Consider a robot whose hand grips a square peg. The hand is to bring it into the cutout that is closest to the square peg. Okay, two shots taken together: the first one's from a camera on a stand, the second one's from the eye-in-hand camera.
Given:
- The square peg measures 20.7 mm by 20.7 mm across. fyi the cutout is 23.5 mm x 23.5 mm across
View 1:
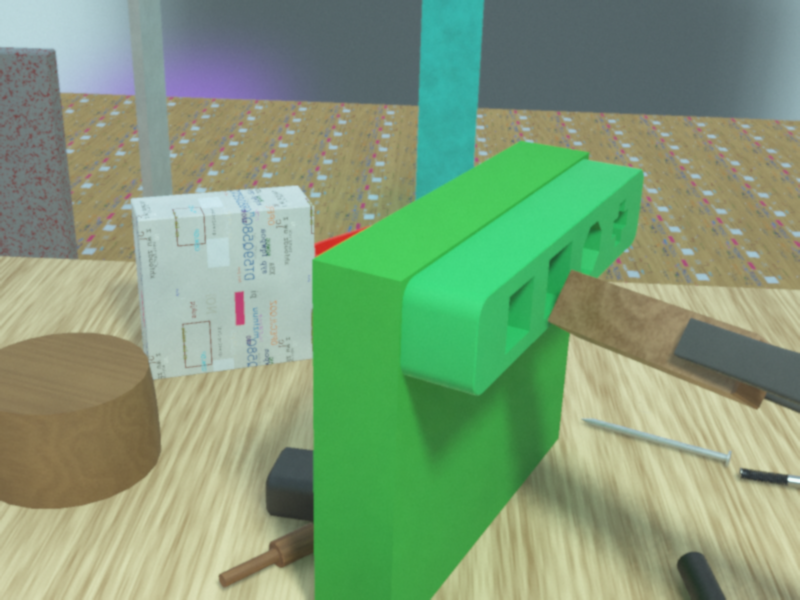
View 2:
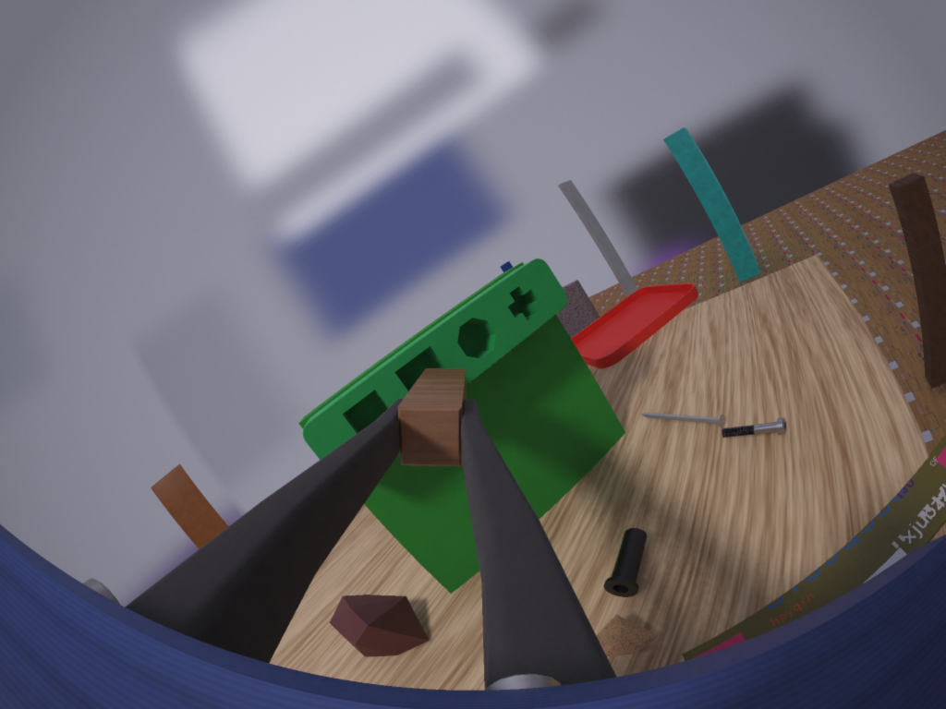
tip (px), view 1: (572, 303)
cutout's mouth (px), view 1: (558, 279)
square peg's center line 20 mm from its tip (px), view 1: (614, 319)
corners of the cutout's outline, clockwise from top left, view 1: (549, 260), (572, 239), (566, 297), (543, 320)
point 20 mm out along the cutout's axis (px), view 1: (610, 291)
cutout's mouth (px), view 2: (425, 377)
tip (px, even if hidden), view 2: (446, 387)
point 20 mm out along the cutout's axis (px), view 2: (434, 377)
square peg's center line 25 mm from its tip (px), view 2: (442, 399)
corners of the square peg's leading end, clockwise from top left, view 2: (428, 369), (464, 370), (464, 405), (428, 404)
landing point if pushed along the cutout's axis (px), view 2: (443, 387)
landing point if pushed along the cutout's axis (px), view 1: (560, 300)

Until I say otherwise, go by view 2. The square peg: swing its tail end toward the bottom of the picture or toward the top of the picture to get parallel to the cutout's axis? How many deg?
up, 10°

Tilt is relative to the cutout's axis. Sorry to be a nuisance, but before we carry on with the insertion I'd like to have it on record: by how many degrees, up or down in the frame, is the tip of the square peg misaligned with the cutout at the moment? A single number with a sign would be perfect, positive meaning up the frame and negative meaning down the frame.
+10°

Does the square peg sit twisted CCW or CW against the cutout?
It sits twisted 35° CW.

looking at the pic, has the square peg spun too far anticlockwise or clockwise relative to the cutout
clockwise

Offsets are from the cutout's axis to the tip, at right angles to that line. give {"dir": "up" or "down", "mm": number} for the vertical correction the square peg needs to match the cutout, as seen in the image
{"dir": "up", "mm": 5.5}

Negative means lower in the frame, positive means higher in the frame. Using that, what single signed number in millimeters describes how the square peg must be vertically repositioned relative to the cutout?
+5.5 mm

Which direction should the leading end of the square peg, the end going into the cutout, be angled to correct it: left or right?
left

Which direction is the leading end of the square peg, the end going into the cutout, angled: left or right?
right

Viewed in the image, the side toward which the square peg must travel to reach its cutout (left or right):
Left

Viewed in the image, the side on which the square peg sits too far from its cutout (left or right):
Right

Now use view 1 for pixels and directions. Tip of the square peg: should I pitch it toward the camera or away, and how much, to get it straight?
Toward, 21°
